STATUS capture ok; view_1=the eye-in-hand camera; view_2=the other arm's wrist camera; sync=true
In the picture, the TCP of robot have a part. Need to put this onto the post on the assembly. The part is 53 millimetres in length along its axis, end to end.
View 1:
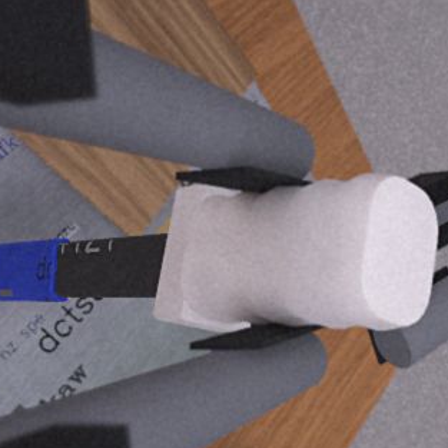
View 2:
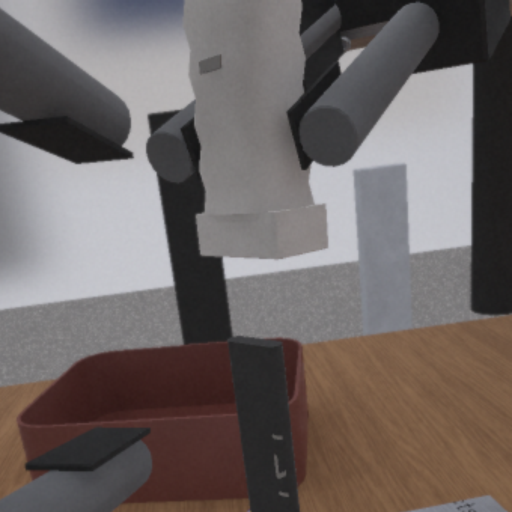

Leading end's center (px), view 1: [198, 261]
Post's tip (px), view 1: [171, 265]
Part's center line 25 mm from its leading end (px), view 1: [281, 257]
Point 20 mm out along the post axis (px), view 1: [229, 262]
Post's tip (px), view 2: [254, 341]
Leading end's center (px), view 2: [262, 251]
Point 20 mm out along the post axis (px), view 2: [243, 254]
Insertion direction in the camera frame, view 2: [0.12, 0.94, 0.31]
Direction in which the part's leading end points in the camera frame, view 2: [0.10, 0.95, 0.28]
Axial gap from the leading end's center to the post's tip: 19.1 mm
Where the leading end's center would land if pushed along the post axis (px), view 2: [271, 332]
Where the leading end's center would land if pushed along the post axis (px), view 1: [143, 264]

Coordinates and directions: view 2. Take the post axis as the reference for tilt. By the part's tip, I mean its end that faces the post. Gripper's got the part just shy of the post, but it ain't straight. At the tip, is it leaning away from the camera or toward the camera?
Toward

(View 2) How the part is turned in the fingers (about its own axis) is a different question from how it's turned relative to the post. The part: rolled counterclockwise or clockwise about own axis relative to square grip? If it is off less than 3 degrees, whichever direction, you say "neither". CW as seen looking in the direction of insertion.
Clockwise

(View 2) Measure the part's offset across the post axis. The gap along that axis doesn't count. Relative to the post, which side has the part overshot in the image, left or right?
Right

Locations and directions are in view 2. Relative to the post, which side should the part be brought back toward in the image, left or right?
Left

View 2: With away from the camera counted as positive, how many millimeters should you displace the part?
-5.7 mm

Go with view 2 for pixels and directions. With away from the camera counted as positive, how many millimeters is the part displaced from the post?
5.7 mm

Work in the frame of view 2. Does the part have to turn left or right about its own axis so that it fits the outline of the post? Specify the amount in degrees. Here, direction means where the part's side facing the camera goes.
Right, 7.5 degrees

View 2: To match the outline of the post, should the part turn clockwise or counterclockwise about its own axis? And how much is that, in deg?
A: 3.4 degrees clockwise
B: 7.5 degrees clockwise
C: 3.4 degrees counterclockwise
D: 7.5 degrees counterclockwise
D
